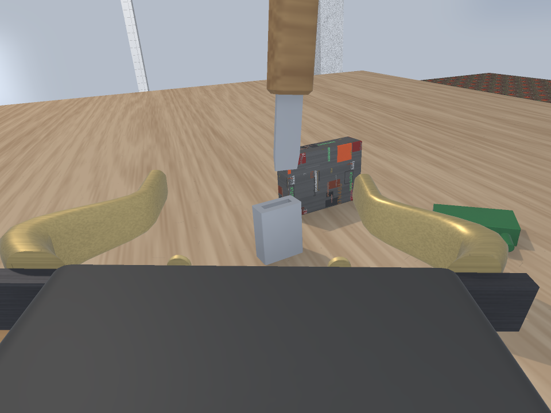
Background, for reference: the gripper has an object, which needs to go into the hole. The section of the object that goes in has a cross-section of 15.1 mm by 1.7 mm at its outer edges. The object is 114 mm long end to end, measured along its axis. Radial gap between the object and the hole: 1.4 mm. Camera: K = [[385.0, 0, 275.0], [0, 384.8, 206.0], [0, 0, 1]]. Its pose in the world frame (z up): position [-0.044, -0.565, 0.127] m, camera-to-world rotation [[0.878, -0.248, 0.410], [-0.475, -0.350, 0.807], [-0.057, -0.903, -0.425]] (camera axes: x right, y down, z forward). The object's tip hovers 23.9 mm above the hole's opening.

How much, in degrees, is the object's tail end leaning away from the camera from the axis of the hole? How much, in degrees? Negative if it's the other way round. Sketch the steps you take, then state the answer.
If it were straight, the object would be seen about 70° from end-on
It's seen about 76° from end-on
Its tail end leans 76 - 70 = 6° away from the camera, so its leading end points toward the camera
Final answer: 6
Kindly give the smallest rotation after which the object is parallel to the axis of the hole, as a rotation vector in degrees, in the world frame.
[3, -8, 0]
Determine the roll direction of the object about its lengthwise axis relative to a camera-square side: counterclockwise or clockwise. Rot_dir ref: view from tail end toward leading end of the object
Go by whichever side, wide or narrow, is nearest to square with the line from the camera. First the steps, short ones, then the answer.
Across its leading end, its midline runs from (275, 171) to (296, 168)
Square to the camera, that would run from (273, 169) to (298, 170)
So it's rolled about 33° counterclockwise
Final answer: Counterclockwise
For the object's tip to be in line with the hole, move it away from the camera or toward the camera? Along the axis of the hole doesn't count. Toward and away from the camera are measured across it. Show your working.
Leading end at (286, 169), hole at (276, 203)
Gap along the axis ≈ 23.9 mm
Pushed straight in, it lands at (288, 210)
Its miss has a component of 7.5 px toward the camera
Scale that way ≈ 0.76 px/mm
Offset = 7.5 / 0.76 = 9.9 mm
Final answer: Away
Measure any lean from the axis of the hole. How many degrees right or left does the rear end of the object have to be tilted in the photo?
5° left.
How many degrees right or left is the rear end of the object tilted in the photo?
5° right.
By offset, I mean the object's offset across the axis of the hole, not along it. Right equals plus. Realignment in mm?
-6.2 mm
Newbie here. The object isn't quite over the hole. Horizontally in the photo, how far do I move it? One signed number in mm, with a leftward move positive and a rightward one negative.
+6.2 mm
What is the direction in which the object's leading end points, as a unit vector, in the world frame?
[-0.13, -0.05, -0.99]
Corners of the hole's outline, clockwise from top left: (260, 206), (288, 198), (292, 201), (264, 209)
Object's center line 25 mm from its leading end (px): (288, 121)
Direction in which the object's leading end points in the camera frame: [-0.04, 0.94, 0.33]
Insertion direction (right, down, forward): [0.06, 0.90, 0.42]
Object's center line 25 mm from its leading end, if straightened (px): (283, 122)
